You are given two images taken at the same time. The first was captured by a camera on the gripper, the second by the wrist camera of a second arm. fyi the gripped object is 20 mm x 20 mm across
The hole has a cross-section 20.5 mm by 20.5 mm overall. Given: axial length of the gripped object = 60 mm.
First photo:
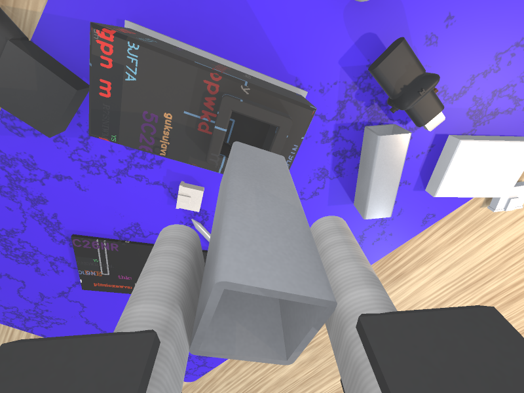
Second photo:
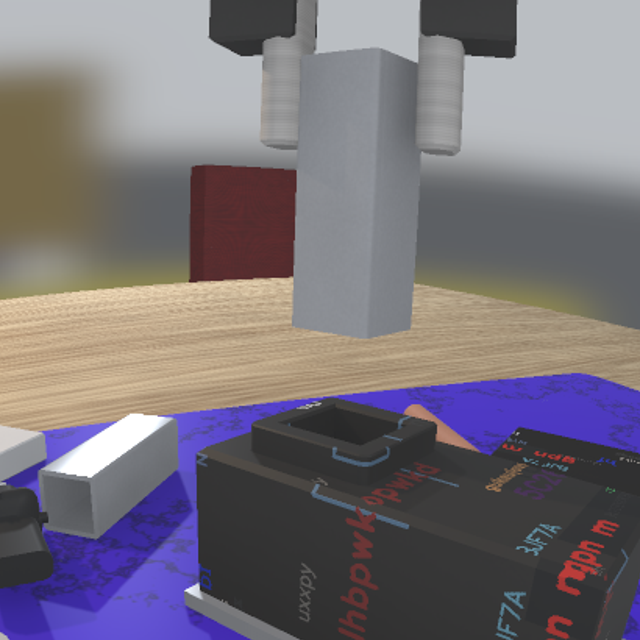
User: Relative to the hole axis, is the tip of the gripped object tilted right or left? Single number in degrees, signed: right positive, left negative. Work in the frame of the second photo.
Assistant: 0

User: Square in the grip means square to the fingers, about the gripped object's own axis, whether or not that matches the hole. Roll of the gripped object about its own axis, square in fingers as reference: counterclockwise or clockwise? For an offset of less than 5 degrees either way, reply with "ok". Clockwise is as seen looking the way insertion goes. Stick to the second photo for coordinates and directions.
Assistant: Clockwise

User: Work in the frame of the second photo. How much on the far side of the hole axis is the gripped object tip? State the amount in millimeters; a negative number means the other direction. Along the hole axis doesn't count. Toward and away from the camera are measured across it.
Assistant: 5.0
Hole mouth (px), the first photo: [248, 142]
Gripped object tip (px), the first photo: [251, 172]
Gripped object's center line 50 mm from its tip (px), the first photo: [257, 281]
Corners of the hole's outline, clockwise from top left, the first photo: [232, 111], [278, 127], [262, 168], [219, 155]
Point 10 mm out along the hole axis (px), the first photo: [248, 150]
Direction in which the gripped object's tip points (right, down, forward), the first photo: [-0.07, -0.50, 0.86]
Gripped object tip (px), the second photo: [352, 327]
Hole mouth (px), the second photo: [346, 422]
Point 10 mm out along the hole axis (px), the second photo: [349, 379]
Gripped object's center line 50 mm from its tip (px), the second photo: [362, 103]
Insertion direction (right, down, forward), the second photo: [-0.04, 0.93, 0.37]
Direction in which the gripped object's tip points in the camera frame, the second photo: [-0.03, 0.93, 0.37]
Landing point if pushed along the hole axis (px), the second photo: [347, 416]
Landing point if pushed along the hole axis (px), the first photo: [251, 152]
